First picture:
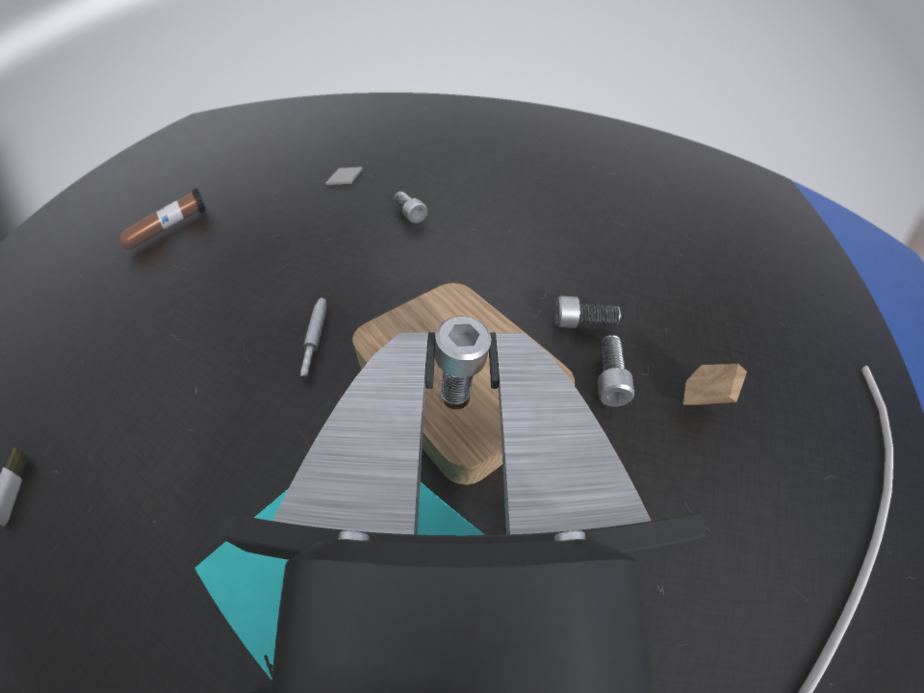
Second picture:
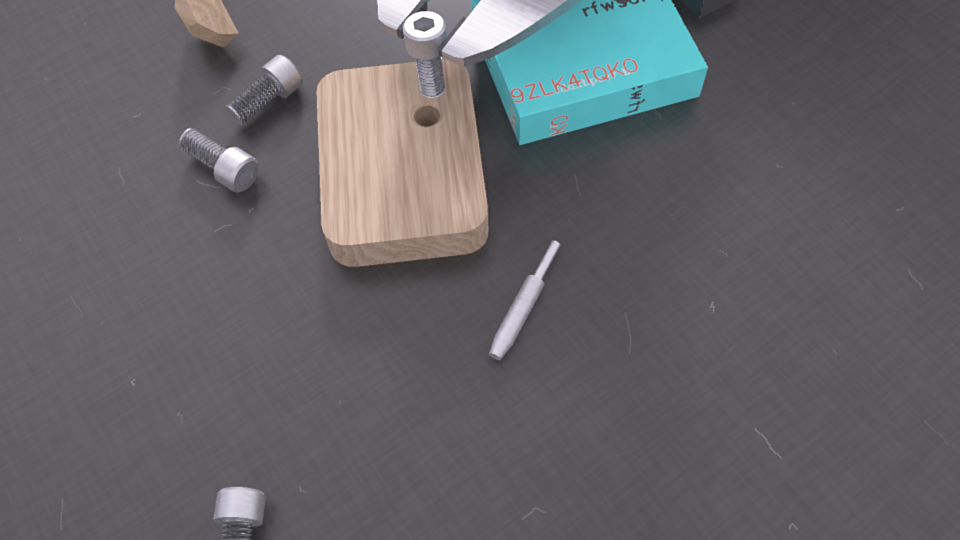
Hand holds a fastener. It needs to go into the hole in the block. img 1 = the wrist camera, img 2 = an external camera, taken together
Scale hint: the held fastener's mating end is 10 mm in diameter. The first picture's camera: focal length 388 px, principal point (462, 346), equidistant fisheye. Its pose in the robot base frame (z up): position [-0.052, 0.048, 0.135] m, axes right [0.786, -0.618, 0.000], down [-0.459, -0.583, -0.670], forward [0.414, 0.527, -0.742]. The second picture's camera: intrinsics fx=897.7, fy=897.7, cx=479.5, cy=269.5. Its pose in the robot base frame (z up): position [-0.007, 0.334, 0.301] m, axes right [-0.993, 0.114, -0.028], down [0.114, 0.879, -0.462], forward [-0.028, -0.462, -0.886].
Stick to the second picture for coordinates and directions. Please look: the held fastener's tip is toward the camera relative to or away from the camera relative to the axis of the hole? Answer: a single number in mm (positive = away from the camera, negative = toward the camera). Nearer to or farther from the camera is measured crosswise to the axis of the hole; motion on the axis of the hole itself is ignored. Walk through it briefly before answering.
The second picture: leading end at (432, 89), hole at (426, 113)
The first picture: leading end at (454, 392), hole at (456, 395)
Let g be the gap along the axis, d the offset away from the second picture's camera, and s the offset to the right in the second picture
s ≈ 3.5 mm
In the second picture it looks 8.6 mm out along the axis: 0.61 g + 0.79 d - 0.01 s = 8.6
In the first picture it looks 1.0 mm out along the axis: 0.57 g - 0.65 d - 0.5 s = 1.0
Solving: g = 9.2 mm, d = 3.8 mm
Answer: 3.8
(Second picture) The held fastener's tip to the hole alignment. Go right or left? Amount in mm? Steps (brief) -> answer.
Leading end at (432, 89), hole at (426, 113)
Gap along the axis ≈ 9.2 mm
Pushed straight in, it lands at (434, 104)
Its miss has a component of 8.9 px right
Scale that way ≈ 2.54 px/mm
Offset = 8.9 / 2.54 = 3.5 mm
Answer: Left, 3.5 mm
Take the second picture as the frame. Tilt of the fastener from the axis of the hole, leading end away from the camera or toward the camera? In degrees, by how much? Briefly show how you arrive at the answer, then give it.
Leading end at (432, 89)
30 mm back along its center line: (424, 28)
If it were straight, that would be at (426, 36)
The difference has a component of 8.3 px away from the camera
At about 2.13 px/mm, that's 8.3 / 2.13 = 3.9 mm
Its back end leans asin(3.9 / 30) = 7° that way, so its leading end points toward the camera
Answer: Toward, 7°
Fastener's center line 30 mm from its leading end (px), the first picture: (463, 339)
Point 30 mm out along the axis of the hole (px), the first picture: (455, 340)
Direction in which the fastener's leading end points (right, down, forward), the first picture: [-0.09, 0.60, 0.80]
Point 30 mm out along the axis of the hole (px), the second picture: (420, 62)
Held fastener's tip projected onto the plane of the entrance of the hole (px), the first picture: (455, 407)
